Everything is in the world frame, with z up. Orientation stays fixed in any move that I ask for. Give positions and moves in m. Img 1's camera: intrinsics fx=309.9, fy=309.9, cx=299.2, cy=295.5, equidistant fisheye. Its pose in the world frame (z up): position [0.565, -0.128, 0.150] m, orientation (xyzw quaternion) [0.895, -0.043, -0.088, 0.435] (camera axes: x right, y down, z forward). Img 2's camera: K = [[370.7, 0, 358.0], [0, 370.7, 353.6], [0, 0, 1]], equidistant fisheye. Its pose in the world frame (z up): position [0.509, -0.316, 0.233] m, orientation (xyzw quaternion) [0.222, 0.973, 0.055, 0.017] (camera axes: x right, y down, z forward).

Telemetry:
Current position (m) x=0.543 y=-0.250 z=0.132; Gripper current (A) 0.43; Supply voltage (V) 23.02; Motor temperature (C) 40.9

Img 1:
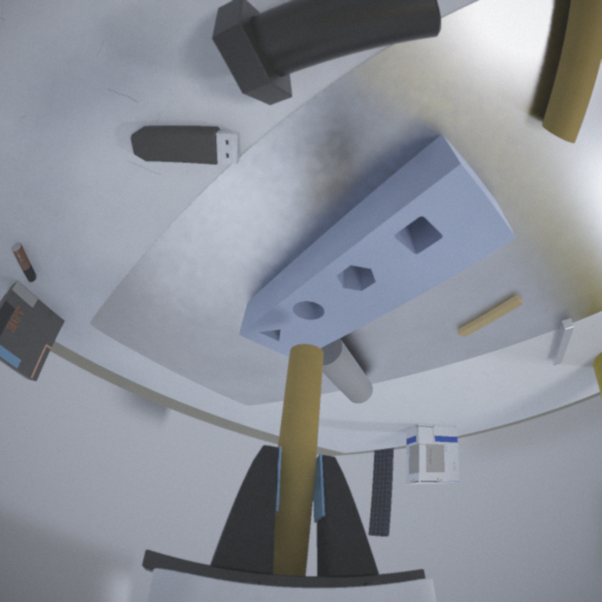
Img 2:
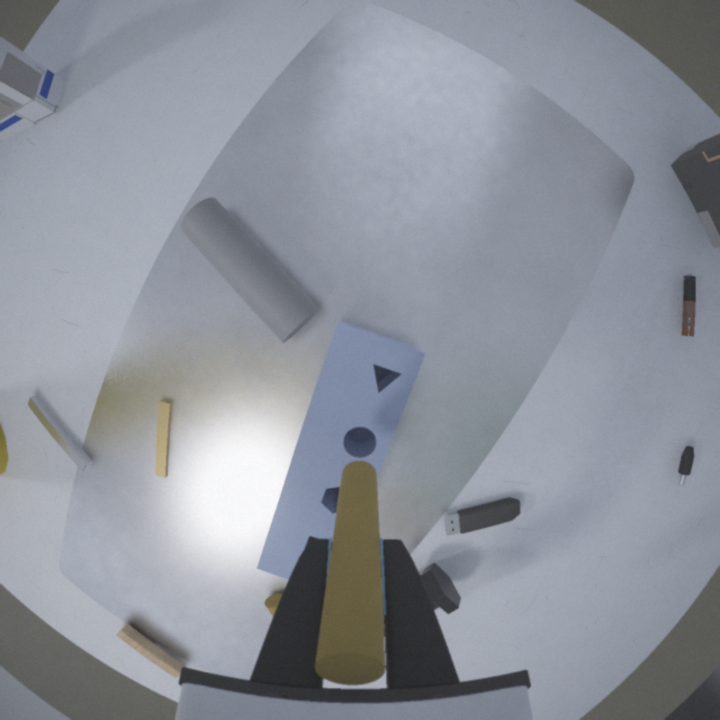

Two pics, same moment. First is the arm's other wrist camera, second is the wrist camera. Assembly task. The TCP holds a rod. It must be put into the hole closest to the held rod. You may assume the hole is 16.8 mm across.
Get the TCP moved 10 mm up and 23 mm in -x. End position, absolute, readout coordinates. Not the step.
x=0.520 y=-0.250 z=0.142
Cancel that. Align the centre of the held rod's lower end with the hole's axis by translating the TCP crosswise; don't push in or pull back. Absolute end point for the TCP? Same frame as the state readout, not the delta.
x=0.540 y=-0.255 z=0.132
